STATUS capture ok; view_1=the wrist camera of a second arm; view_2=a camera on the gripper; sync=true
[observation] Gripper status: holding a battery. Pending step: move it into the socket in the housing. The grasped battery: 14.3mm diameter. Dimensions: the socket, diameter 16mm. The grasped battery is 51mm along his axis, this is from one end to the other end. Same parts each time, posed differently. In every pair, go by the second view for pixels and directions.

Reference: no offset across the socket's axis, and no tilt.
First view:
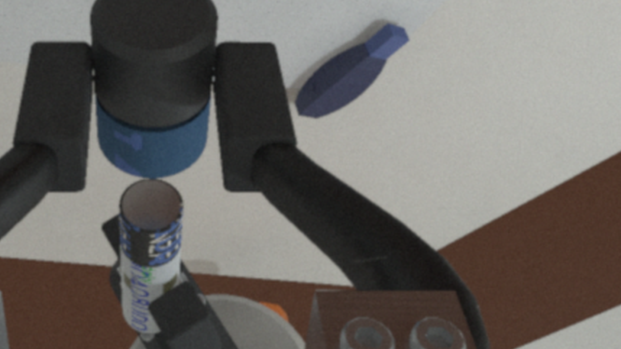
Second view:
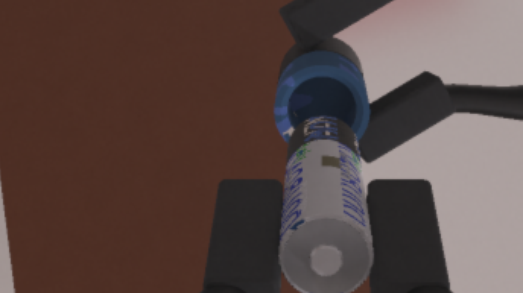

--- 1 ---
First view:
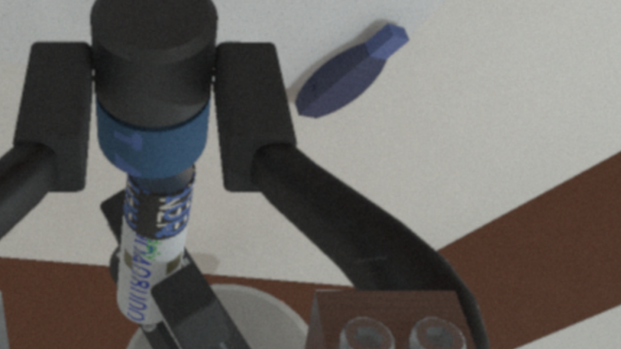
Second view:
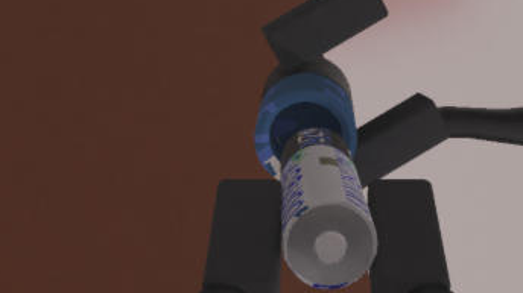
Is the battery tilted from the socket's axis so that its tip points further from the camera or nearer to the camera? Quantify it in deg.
Further, 5°
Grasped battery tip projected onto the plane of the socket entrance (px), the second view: (315, 145)

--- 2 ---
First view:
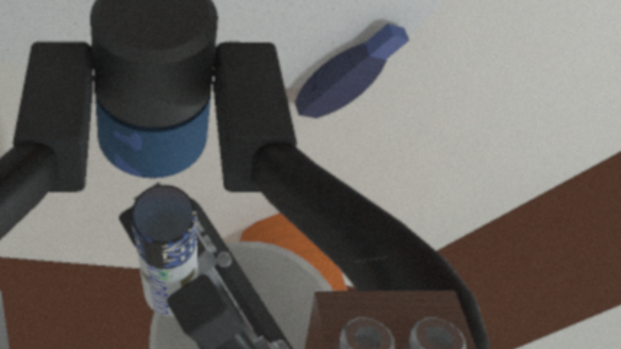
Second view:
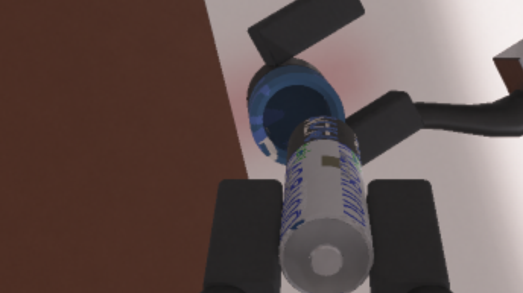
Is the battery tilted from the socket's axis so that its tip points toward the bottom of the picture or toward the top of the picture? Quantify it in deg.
Up, 7°
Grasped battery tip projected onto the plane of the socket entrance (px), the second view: (311, 125)

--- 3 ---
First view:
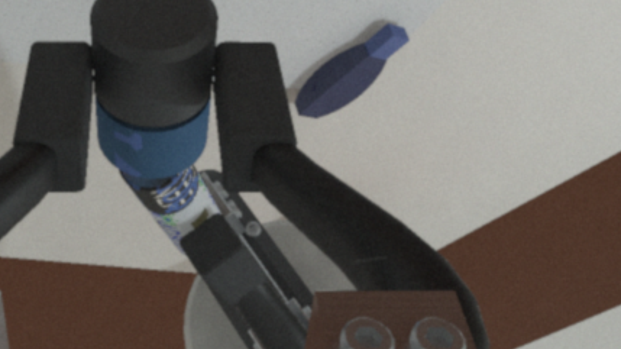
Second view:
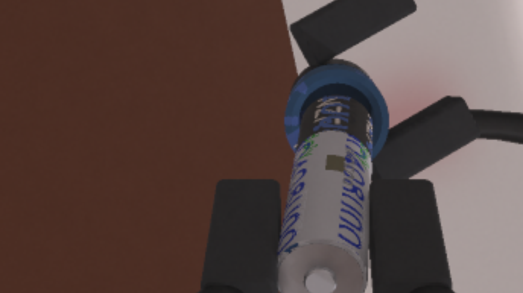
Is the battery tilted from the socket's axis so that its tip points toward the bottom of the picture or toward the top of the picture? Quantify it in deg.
Up, 19°
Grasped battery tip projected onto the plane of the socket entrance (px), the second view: (335, 120)

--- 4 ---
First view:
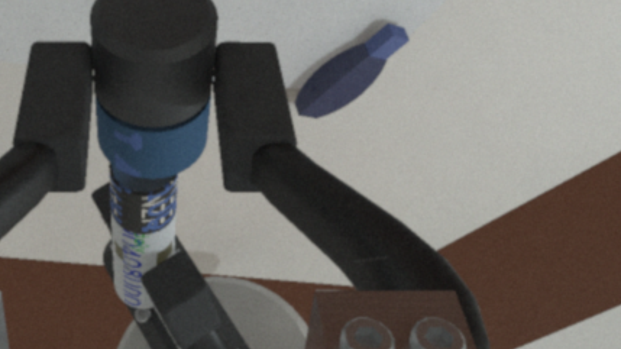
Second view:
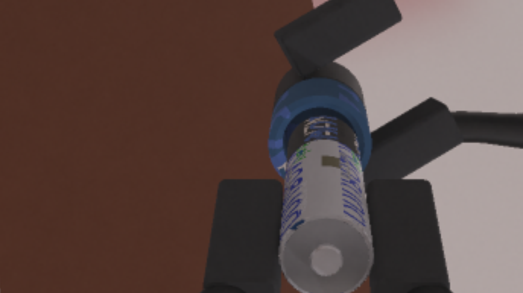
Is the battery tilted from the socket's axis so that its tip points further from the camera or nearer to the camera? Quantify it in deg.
0°
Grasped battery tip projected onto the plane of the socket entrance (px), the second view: (322, 135)
